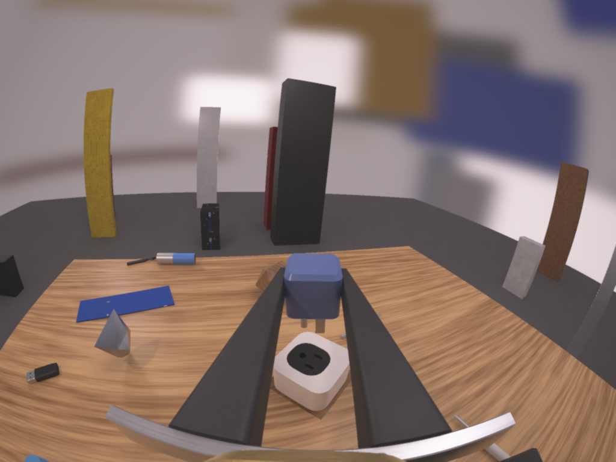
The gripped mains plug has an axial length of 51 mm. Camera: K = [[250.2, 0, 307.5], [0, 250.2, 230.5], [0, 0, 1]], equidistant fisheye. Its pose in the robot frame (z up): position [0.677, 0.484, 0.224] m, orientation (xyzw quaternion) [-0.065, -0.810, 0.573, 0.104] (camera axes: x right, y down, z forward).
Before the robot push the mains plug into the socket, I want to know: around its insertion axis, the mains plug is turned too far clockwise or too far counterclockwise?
Too far counterclockwise
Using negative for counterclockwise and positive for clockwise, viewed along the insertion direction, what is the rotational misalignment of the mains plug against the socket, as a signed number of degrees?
-33°
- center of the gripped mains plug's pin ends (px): (312, 326)
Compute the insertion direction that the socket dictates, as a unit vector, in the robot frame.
[-0.07, -0.06, -1.00]
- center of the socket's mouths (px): (308, 358)
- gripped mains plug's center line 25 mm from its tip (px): (312, 298)
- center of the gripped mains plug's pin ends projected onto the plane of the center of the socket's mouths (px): (309, 359)
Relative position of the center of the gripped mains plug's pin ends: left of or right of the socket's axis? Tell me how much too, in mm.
1.0 mm right
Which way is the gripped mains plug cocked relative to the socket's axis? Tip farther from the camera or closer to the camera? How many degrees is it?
2° closer
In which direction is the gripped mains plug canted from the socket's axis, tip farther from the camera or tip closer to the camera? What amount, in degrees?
2° closer
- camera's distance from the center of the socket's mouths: 20.9 cm
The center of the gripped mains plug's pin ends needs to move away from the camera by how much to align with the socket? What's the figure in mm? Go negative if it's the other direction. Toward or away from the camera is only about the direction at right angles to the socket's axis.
1.0
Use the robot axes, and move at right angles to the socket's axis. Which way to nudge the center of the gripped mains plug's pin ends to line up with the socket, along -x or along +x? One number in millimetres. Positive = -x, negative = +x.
-0.7
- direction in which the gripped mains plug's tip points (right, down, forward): [0.00, 0.93, 0.37]
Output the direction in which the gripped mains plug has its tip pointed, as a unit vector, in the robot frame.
[-0.10, -0.02, -0.99]
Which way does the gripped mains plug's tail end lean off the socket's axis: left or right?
left
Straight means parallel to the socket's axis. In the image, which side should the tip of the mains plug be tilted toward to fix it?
Left
